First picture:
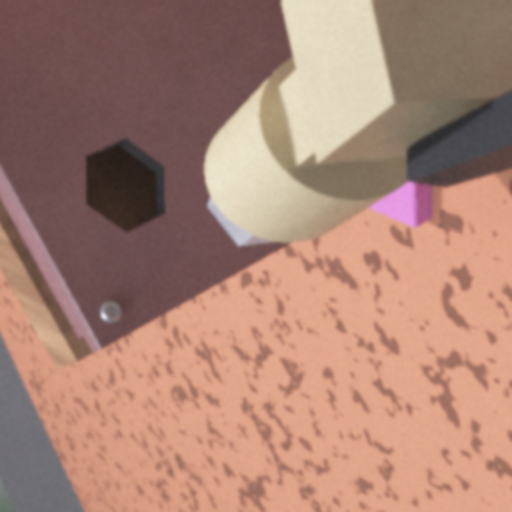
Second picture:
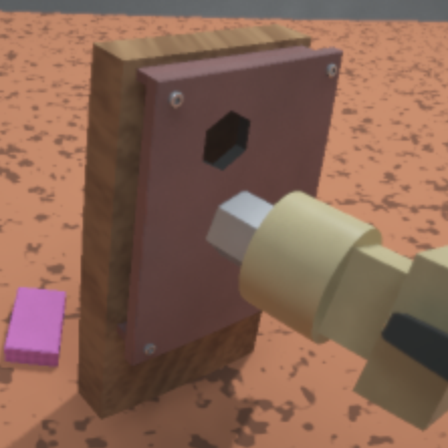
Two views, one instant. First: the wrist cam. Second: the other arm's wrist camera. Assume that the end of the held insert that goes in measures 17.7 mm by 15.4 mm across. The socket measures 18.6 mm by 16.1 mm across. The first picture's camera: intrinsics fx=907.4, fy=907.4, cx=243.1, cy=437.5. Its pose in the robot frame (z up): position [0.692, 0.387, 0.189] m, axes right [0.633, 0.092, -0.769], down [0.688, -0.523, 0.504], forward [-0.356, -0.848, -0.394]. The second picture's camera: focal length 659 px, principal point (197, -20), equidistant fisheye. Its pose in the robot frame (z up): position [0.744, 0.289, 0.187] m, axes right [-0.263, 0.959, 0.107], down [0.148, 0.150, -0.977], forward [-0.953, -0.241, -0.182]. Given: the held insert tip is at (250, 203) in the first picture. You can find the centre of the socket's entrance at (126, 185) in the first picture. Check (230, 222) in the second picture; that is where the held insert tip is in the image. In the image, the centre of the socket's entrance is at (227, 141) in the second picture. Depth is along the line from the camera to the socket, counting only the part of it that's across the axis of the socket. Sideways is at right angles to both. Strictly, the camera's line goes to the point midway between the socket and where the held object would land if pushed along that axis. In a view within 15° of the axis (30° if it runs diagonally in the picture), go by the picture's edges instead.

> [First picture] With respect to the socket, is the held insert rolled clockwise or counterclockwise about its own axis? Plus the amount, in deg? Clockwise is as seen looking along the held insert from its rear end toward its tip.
19° clockwise
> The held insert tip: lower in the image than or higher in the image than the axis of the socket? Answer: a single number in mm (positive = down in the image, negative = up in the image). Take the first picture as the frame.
6.4
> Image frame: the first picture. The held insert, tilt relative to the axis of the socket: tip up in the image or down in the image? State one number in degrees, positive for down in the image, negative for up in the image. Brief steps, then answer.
Tip at (250, 203)
50 mm back along its center line: (404, 77)
If it were straight, that would be at (420, 111)
The difference has a component of 30.6 px up in the image
At about 7.49 px/mm, that's 30.6 / 7.49 = 4.1 mm
Its rear end leans asin(4.1 / 50) = 5° that way, so its tip points down in the image
Answer: 5
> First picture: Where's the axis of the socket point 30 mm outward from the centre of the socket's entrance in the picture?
(187, 136)
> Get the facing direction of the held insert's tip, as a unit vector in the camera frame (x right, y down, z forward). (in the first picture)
[-0.40, 0.10, 0.91]
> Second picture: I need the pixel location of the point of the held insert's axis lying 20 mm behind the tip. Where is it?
(294, 258)
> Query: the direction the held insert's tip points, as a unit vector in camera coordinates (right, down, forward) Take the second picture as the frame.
[-0.69, -0.20, 0.69]
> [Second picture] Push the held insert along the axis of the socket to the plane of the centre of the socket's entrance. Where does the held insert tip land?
(181, 188)
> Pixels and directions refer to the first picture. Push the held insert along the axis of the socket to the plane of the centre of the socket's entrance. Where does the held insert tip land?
(205, 227)
